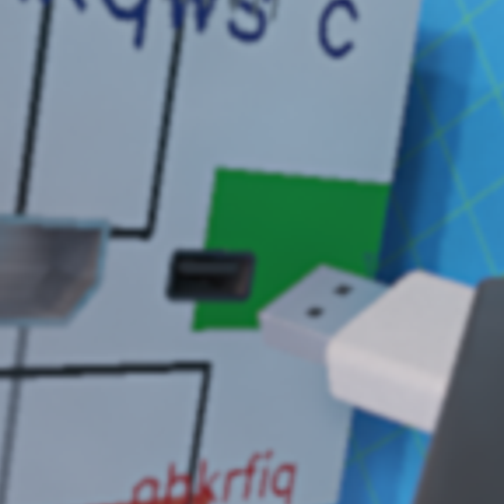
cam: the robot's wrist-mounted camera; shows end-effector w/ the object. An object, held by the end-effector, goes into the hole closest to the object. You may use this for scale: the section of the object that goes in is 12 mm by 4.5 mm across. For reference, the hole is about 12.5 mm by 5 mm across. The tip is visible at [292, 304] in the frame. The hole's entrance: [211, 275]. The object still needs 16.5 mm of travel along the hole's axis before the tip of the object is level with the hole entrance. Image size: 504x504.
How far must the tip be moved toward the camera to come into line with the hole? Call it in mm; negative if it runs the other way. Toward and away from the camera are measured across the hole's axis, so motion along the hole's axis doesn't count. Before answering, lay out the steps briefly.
Tip at [292, 304], hole at [211, 275]
Gap along the axis ≈ 16.5 mm
Pushed straight in, it lands at [199, 274]
Its miss has a component of 12.4 px toward the camera
Scale that way ≈ 6.02 px/mm
Offset = 12.4 / 6.02 = 2.1 mm
=> -2.1
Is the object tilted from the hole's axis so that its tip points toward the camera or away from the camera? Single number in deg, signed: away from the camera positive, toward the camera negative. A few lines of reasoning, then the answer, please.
Tip at [292, 304]
20 mm back along its center line: [432, 352]
If it were straight, that would be at [418, 344]
The difference has a component of 17.5 px away from the camera
At about 5.65 px/mm, that's 17.5 / 5.65 = 3.1 mm
Its rear end leans asin(3.1 / 20) = 9° that way, so its tip points toward the camera
=> -9
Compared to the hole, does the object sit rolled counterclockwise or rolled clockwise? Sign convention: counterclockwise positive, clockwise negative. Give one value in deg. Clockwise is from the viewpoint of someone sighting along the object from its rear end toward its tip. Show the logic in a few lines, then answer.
Across its tip, its midline runs from [290, 288] to [294, 320]
Matched to the hole, that would run from [296, 285] to [288, 322]
So it's rolled about 28° counterclockwise
=> 28
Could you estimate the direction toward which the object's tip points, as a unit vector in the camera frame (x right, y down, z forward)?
[-0.85, -0.28, 0.44]
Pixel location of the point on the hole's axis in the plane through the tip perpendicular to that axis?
[304, 305]
